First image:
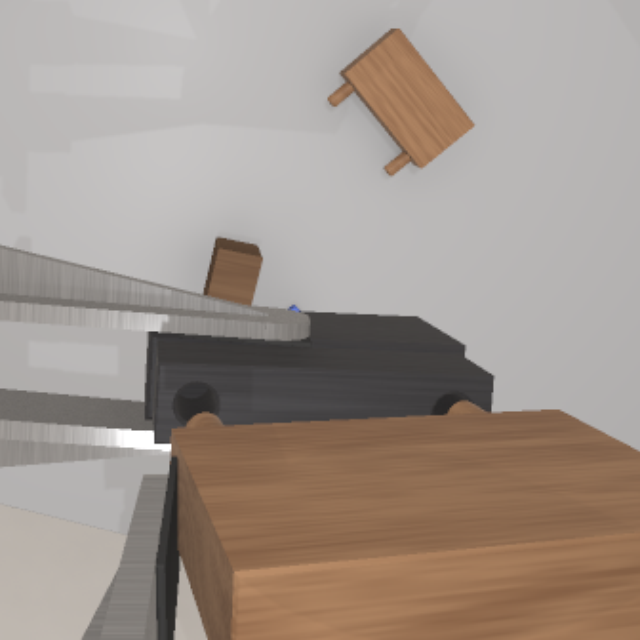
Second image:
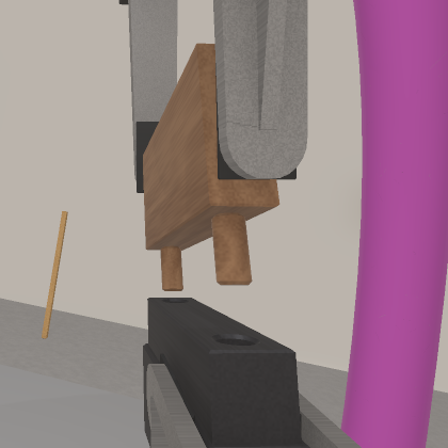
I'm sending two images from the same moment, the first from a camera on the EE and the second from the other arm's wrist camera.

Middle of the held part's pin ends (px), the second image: (196, 288)
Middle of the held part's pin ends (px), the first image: (337, 423)
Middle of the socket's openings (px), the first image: (326, 409)
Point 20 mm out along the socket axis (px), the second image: (194, 229)

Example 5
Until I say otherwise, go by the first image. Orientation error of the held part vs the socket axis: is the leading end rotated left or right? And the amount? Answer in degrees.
8° left

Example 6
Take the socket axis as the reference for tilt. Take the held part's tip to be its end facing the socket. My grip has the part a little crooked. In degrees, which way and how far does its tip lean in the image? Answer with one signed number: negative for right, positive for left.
8°
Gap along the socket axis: 6.1 mm
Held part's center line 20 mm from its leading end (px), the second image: (190, 206)

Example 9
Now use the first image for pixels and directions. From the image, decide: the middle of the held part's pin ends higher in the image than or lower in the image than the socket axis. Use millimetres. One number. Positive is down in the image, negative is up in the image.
0.0

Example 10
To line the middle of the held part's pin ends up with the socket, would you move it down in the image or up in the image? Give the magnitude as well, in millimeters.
0.0 mm

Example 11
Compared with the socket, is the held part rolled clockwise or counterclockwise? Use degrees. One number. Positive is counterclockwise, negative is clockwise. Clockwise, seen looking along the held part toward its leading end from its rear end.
1

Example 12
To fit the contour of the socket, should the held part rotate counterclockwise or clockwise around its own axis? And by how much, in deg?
1° clockwise

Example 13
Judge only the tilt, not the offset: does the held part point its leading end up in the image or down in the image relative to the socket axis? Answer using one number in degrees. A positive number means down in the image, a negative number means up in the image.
-1
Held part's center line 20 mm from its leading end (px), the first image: (398, 482)
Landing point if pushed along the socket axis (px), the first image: (327, 409)
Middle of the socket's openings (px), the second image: (197, 315)
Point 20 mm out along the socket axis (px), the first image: (362, 461)

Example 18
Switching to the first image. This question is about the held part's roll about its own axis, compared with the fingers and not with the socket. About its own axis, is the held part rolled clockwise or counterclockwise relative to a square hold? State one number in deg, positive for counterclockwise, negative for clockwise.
-3
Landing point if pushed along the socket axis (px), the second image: (197, 315)

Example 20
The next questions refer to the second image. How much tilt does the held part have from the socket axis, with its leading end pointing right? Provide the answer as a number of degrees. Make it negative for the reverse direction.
2

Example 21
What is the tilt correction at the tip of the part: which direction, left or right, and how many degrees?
Left, 2°
